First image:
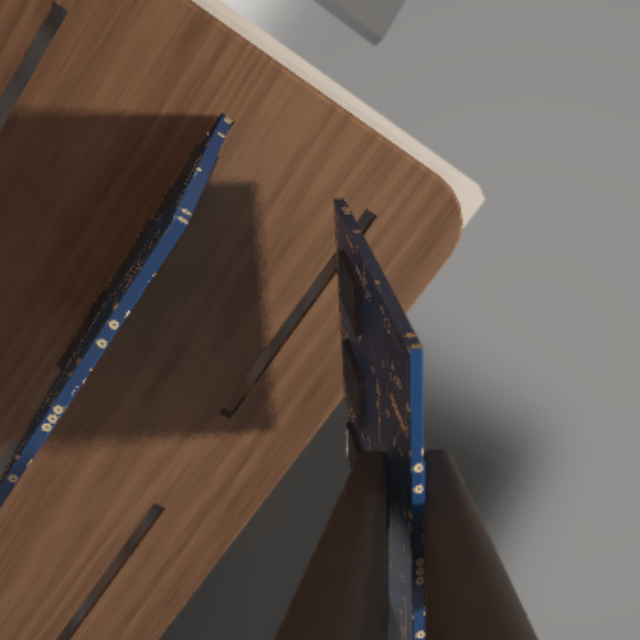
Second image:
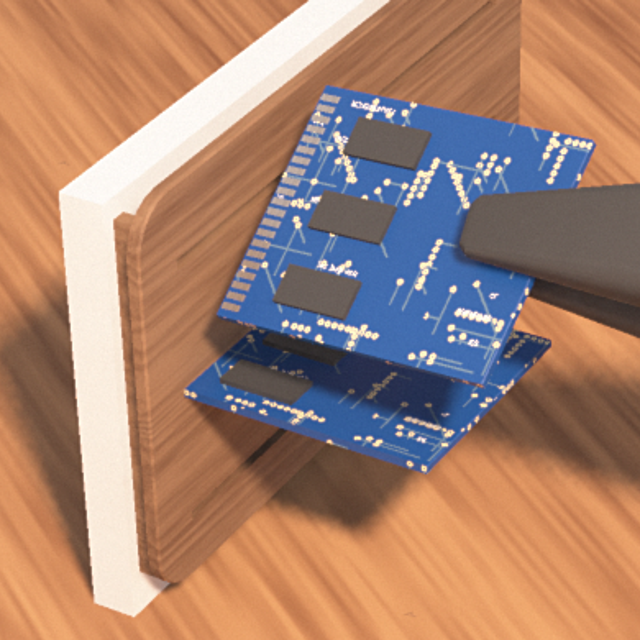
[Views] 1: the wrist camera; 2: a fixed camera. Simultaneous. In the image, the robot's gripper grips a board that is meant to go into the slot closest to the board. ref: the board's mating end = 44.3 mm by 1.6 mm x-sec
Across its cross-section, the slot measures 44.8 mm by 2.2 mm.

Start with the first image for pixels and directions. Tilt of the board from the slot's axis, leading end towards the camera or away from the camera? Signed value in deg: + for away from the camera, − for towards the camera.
1
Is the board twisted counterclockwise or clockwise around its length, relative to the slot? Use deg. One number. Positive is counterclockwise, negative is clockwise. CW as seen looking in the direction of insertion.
36
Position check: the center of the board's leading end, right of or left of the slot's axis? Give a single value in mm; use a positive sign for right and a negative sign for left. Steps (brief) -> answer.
Leading end at (345, 333), slot at (295, 318)
Gap along the axis ≈ 8.6 mm
Pushed straight in, it lands at (344, 311)
Its miss has a component of 49.2 px right
Scale that way ≈ 6.14 px/mm
Offset = 49.2 / 6.14 = 8.0 mm
Answer: 8.0
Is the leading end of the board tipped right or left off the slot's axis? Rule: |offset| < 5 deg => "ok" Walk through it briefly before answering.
Leading end at (345, 333)
50 mm back along its center line: (411, 510)
If it were straight, that would be at (348, 522)
The difference has a component of 63.0 px right
At about 8.88 px/mm, that's 63.0 / 8.88 = 7.1 mm
Its rear end leans asin(7.1 / 50) = 8° that way, so its leading end points left
Answer: left
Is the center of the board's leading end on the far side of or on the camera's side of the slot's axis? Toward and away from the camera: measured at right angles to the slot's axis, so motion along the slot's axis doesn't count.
camera's side
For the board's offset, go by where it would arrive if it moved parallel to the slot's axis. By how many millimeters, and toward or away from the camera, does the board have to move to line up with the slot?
1.7 mm away from the camera.
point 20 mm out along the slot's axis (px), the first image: (290, 373)
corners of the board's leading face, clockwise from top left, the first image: (333, 200), (344, 200), (355, 449), (346, 450)
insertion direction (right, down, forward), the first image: [-0.18, -0.46, 0.87]
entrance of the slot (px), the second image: (248, 205)
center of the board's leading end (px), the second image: (273, 201)
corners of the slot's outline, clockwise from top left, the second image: (176, 259), (316, 144), (316, 155), (177, 271)
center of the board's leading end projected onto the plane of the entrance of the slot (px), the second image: (229, 188)
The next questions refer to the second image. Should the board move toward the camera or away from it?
away
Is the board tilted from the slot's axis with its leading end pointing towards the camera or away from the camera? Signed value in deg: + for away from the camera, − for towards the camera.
8
